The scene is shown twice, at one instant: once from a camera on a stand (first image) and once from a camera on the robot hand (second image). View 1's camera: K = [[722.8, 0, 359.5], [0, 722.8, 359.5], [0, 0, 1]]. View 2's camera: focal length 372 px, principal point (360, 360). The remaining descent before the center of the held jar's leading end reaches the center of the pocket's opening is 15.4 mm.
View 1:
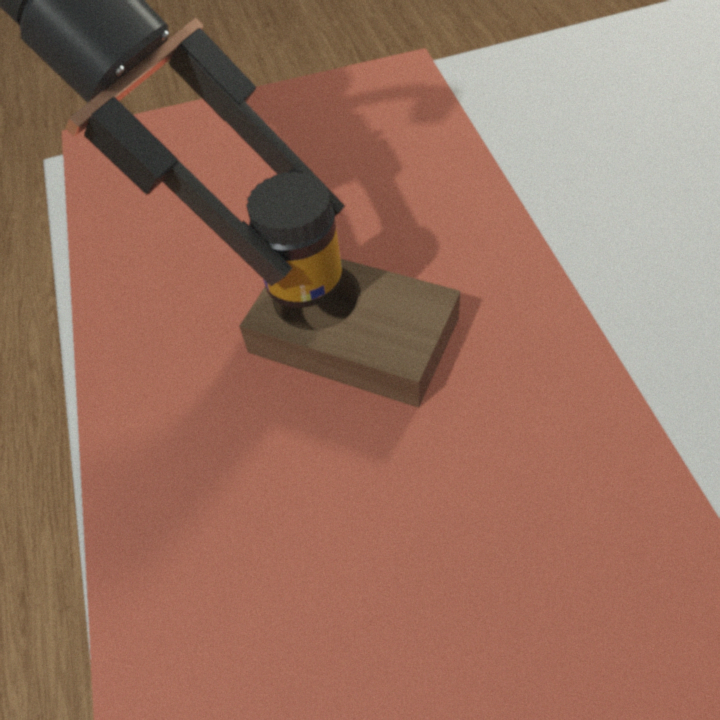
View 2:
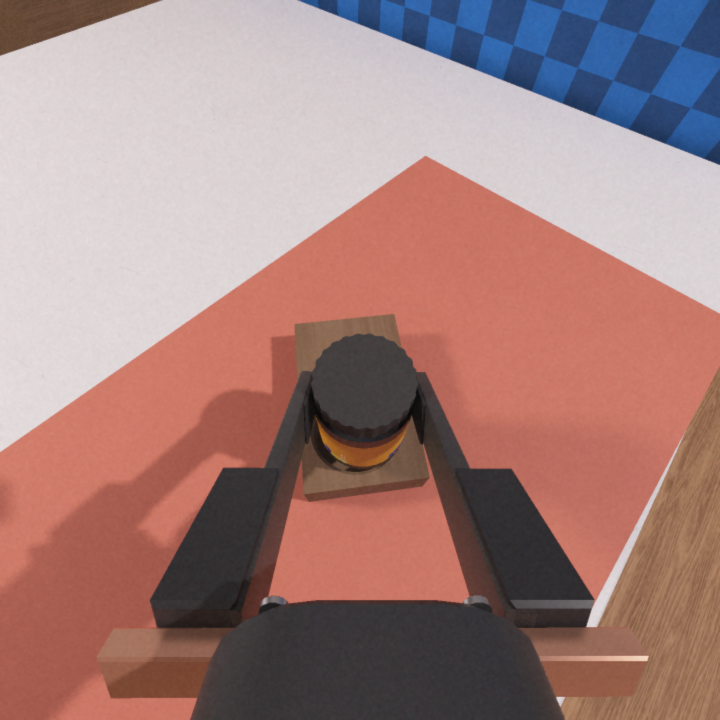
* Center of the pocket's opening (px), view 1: (316, 295)
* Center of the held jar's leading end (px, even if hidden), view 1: (303, 280)
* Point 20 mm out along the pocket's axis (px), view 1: (312, 273)
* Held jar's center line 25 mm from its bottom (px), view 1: (298, 251)
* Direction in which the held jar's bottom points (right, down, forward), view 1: [0.07, 0.59, 0.81]
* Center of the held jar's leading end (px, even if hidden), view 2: (362, 427)
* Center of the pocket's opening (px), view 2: (355, 428)
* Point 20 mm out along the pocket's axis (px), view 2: (355, 417)
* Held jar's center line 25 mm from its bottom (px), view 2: (363, 411)
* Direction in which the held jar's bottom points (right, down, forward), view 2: [-0.01, 0.49, 0.87]
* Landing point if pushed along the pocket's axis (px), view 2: (361, 436)
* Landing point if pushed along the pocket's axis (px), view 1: (307, 296)

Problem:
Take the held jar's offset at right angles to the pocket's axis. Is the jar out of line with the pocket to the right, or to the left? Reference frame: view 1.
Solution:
left

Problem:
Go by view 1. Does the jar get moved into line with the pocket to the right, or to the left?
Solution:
right

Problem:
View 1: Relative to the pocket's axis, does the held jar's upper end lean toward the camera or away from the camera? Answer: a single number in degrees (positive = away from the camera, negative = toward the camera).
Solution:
0.0
